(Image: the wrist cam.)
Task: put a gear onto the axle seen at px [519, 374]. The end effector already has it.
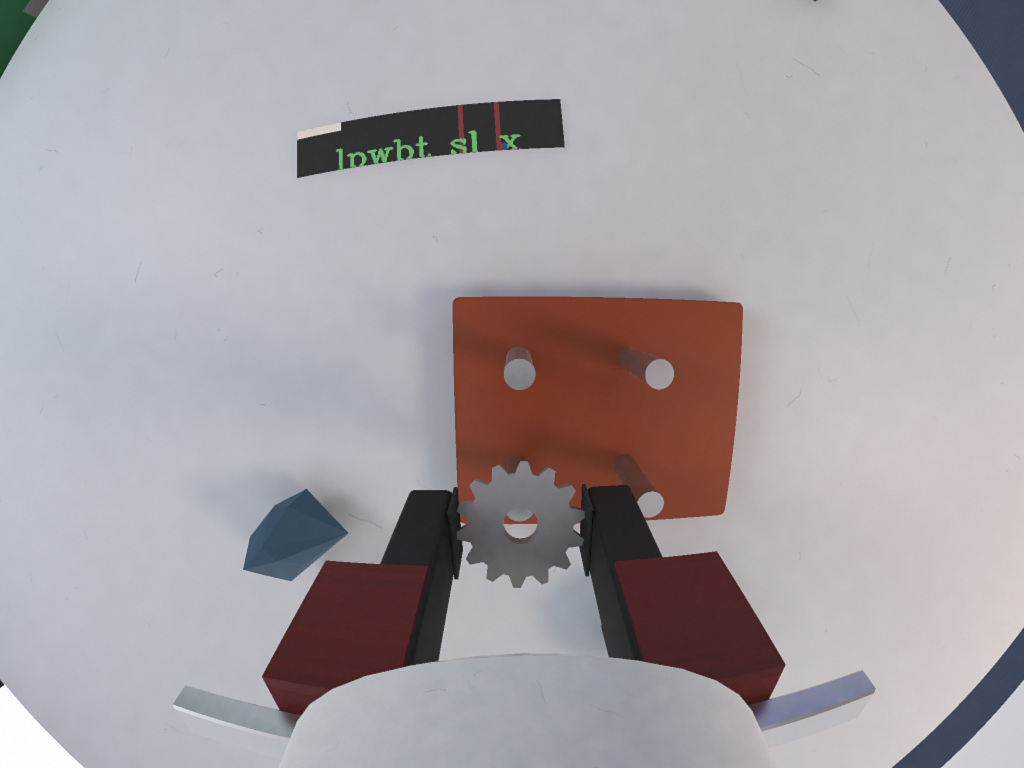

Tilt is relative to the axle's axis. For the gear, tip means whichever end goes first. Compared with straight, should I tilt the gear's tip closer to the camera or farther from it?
Closer to the camera.
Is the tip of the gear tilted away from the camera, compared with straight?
Yes
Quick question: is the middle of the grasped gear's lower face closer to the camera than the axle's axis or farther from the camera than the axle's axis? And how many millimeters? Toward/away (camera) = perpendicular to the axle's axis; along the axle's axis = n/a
38.2 mm farther
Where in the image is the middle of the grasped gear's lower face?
(520, 521)
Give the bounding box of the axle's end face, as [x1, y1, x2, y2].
[503, 358, 535, 389]
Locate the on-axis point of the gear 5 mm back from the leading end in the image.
(520, 524)
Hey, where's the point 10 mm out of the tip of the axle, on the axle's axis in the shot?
(519, 380)
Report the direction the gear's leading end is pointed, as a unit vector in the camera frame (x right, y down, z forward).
[0.01, 0.15, 0.99]
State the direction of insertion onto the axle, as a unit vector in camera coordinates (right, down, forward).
[0.01, -0.17, 0.99]
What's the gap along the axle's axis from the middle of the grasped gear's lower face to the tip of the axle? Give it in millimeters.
Can't tell exactly when looking along the axis: probably 6 to 20 mm. A look from the side would settle it.
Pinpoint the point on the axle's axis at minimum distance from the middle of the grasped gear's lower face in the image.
(520, 383)
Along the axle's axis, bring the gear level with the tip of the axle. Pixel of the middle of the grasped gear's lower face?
(519, 498)
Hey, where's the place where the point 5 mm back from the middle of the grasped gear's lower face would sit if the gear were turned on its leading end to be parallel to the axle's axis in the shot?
(520, 529)
